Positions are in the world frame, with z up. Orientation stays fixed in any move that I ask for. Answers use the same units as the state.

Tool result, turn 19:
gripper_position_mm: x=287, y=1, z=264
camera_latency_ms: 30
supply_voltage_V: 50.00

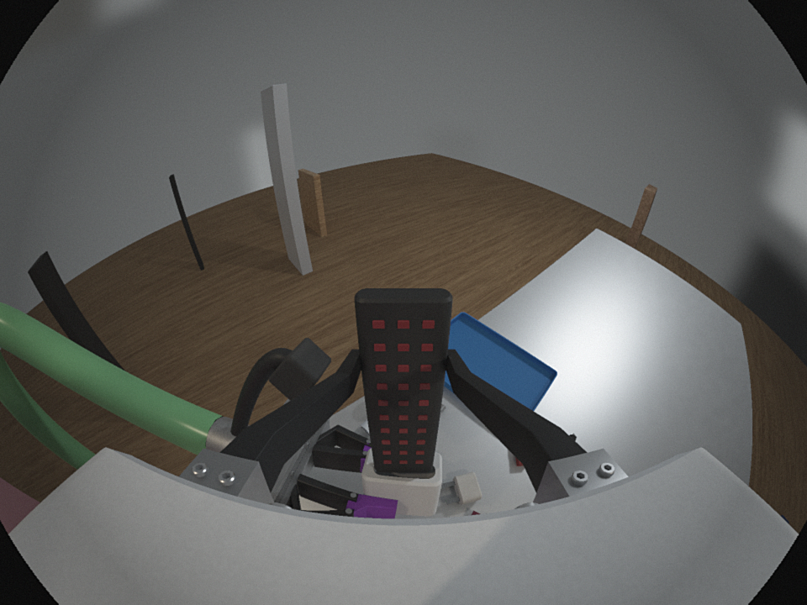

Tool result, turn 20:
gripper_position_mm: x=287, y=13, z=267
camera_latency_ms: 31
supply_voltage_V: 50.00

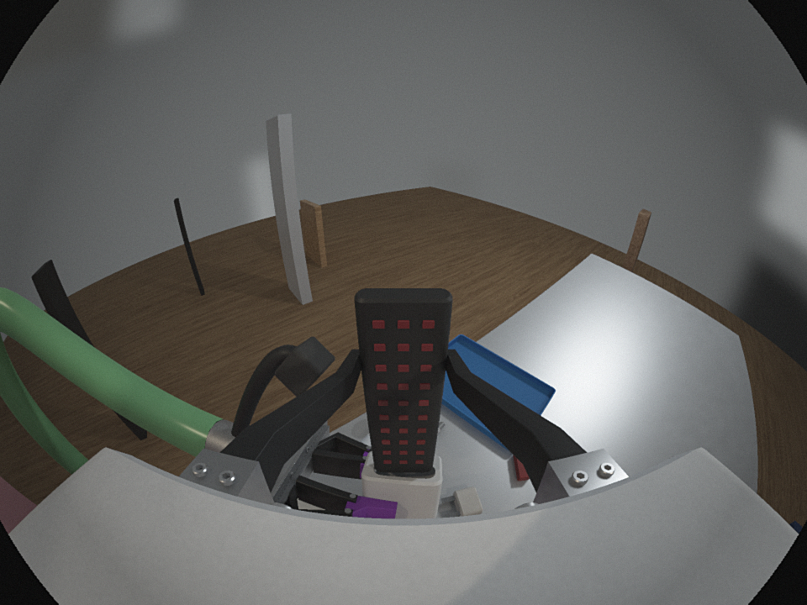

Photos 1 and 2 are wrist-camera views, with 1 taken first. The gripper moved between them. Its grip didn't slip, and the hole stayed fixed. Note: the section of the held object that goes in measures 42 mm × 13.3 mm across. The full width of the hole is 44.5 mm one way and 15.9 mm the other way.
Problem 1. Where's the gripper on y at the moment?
13
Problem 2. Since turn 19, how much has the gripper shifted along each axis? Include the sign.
x=0, y=12, z=3
